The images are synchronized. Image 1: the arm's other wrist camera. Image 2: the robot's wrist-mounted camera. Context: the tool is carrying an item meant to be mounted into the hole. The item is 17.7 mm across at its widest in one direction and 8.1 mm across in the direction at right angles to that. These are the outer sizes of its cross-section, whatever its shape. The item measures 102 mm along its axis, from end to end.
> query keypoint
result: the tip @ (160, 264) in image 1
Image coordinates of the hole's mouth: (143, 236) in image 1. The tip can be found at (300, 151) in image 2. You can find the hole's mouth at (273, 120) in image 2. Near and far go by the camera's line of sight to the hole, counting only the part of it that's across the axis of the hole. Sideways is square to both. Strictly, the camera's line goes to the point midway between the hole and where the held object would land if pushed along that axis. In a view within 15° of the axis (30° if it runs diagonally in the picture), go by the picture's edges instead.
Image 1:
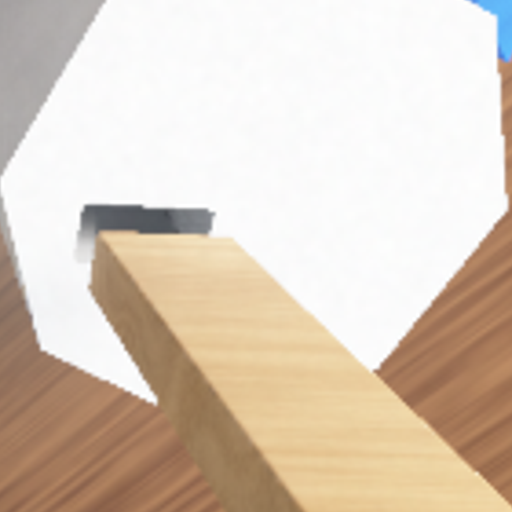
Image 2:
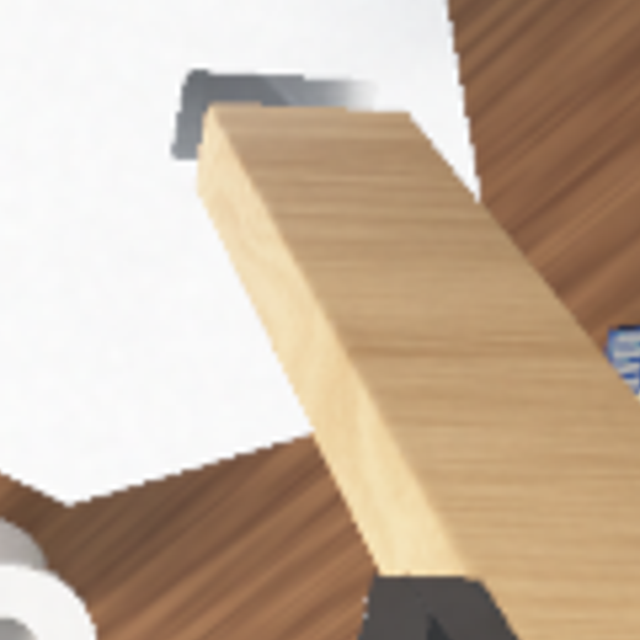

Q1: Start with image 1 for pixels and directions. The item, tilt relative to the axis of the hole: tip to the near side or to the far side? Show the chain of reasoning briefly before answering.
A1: Tip at (160, 264)
50 mm back along its center line: (270, 401)
If it were straight, that would be at (258, 438)
The difference has a component of 26.1 px to the near side
At about 8.38 px/mm, that's 26.1 / 8.38 = 3.1 mm
Its rear end leans asin(3.1 / 50) = 4° that way, so its tip points to the far side
Answer: far side
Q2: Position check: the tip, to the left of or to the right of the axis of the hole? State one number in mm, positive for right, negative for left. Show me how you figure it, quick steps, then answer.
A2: Tip at (160, 264), hole at (143, 236)
Gap along the axis ≈ 11.4 mm
Pushed straight in, it lands at (143, 235)
Its miss has a component of 0.6 px right
Scale that way ≈ 7.84 px/mm
Offset = 0.6 / 7.84 = 0.1 mm
Answer: 0.1
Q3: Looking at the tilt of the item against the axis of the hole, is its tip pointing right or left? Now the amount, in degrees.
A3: 3 degrees left
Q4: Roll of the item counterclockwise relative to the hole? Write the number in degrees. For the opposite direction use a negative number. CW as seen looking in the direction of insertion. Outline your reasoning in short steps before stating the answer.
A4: Across its tip, its midline runs from (91, 262) to (228, 266)
Matched to the hole, that would run from (92, 261) to (228, 268)
So it's rolled about 2° counterclockwise
Answer: 2
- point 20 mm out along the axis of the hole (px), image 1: (173, 290)
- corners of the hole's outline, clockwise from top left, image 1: (83, 202), (216, 209), (201, 269), (71, 262)
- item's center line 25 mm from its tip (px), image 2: (366, 254)
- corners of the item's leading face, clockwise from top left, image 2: (208, 103), (411, 110), (391, 198), (193, 192)
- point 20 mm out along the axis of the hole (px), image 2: (324, 175)
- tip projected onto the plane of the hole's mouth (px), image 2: (273, 121)
